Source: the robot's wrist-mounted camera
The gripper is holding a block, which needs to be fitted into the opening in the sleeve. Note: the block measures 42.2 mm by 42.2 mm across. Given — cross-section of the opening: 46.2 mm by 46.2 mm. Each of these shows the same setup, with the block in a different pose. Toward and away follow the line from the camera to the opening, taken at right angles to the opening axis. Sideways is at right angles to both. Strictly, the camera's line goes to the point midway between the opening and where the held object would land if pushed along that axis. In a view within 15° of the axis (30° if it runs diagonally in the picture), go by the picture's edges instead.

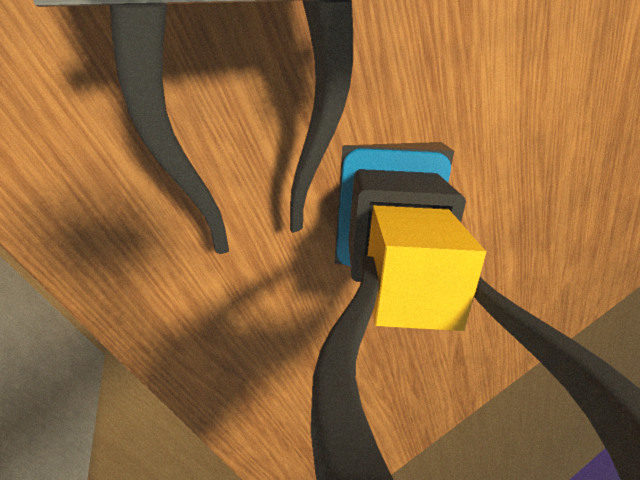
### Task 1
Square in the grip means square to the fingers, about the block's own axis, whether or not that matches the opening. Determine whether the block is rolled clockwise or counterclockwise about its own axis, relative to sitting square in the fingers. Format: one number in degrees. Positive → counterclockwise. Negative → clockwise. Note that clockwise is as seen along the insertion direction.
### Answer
0
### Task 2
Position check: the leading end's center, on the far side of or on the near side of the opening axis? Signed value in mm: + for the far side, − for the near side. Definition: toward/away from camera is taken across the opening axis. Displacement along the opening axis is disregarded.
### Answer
0.0
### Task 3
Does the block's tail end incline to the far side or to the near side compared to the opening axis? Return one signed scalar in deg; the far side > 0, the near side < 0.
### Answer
0
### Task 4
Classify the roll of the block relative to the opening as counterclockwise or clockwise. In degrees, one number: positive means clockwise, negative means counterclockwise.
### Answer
0
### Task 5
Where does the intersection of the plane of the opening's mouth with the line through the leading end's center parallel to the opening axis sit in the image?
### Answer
(405, 241)

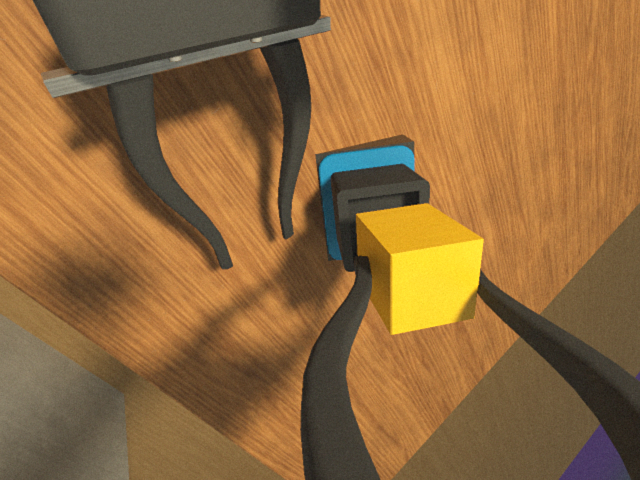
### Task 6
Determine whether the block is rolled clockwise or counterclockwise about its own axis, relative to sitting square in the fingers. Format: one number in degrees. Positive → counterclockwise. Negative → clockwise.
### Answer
8
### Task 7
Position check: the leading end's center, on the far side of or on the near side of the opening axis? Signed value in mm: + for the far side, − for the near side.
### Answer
-3.8
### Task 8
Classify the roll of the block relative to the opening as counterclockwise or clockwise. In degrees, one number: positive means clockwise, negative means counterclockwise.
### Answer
2
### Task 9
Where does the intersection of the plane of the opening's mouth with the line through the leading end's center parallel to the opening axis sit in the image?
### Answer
(381, 224)
